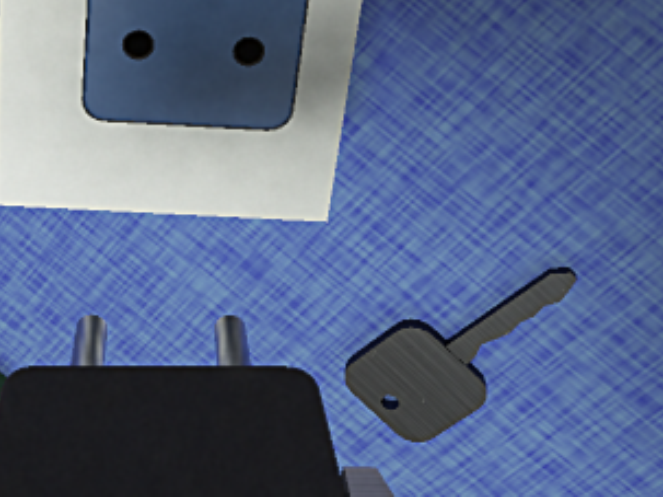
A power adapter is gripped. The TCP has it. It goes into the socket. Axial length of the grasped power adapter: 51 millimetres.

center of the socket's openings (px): [193, 48]
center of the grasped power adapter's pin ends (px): [160, 326]
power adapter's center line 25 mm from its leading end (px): [160, 464]
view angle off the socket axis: 24 degrees
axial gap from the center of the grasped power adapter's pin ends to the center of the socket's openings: 40 mm
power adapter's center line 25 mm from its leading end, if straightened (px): [167, 481]
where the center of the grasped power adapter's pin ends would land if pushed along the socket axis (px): [154, 173]
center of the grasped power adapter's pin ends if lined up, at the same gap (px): [213, 171]
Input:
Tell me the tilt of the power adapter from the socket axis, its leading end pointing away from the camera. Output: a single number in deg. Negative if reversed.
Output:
+6
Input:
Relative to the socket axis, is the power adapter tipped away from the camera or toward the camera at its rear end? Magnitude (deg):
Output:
toward, 6 degrees
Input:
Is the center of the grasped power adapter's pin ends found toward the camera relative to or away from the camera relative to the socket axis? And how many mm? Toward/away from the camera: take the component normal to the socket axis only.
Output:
away, 24 mm
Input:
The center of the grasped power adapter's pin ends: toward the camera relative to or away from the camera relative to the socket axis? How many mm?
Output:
away, 24 mm
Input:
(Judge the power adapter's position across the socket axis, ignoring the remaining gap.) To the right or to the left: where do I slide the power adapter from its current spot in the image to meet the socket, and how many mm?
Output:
To the right, 9 mm
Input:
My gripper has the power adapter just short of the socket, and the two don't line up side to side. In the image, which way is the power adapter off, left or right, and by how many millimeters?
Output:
Left, 9 mm
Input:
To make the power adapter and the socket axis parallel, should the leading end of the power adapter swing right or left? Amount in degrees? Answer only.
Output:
left, 1 degree
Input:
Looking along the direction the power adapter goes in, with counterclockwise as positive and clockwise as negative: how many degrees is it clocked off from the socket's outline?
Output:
4°
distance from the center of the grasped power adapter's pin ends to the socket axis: 25 mm
